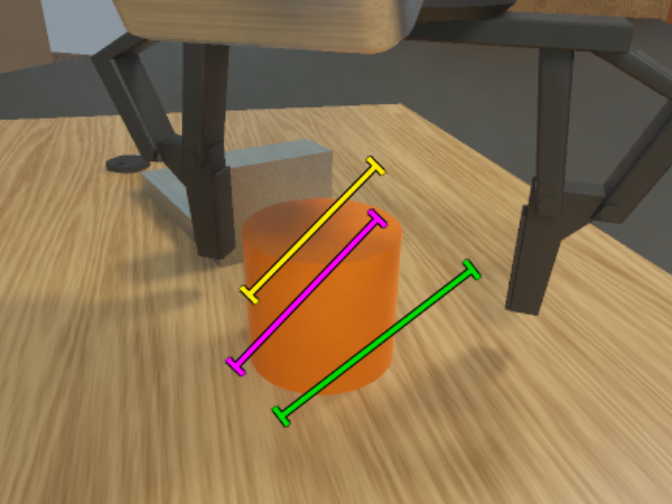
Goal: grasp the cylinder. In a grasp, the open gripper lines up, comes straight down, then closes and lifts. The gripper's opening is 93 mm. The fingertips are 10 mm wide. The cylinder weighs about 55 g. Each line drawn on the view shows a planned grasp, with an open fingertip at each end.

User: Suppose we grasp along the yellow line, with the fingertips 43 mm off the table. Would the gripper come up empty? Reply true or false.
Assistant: true
